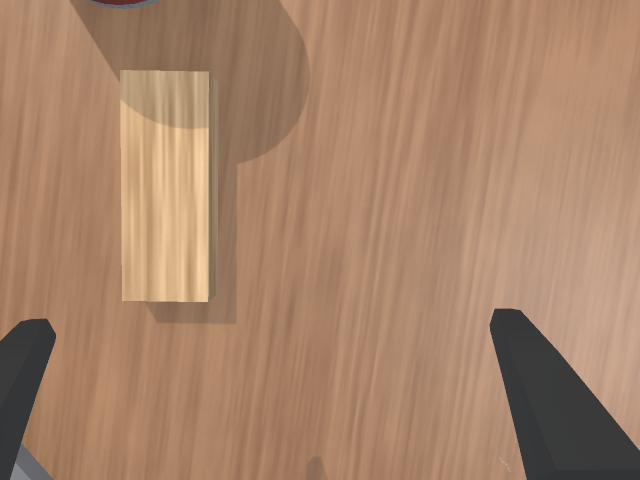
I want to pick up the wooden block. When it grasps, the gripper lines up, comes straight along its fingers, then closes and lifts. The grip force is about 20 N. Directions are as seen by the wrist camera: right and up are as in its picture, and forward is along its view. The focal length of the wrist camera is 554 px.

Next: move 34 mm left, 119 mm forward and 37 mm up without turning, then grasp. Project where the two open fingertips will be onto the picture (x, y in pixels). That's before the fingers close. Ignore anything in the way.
[107, 193] and [320, 189]

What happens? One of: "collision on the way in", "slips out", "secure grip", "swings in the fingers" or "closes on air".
secure grip
